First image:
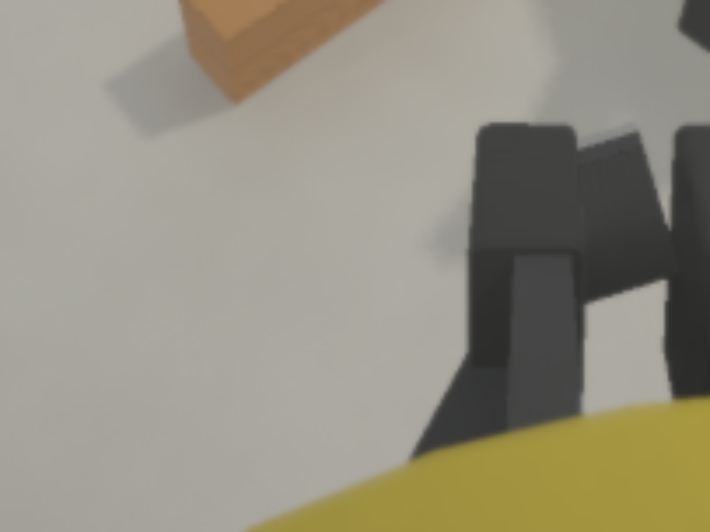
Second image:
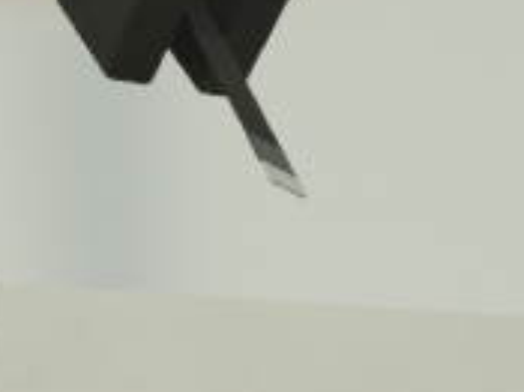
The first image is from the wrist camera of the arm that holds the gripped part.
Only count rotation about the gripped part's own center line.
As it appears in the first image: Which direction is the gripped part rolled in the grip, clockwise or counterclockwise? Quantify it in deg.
counterclockwise, 18°
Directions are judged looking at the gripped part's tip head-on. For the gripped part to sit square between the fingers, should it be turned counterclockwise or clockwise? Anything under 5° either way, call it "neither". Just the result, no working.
counterclockwise
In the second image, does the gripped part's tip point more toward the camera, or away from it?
toward
